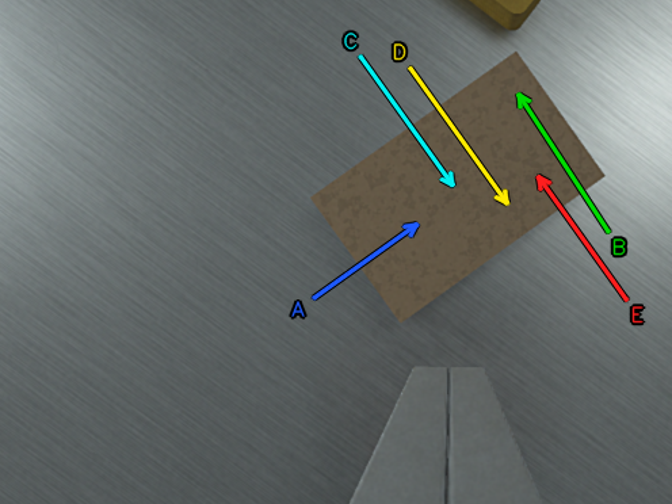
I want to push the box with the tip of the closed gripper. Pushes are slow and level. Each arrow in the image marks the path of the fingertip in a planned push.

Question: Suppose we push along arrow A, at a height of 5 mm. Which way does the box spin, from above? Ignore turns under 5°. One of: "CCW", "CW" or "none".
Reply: none
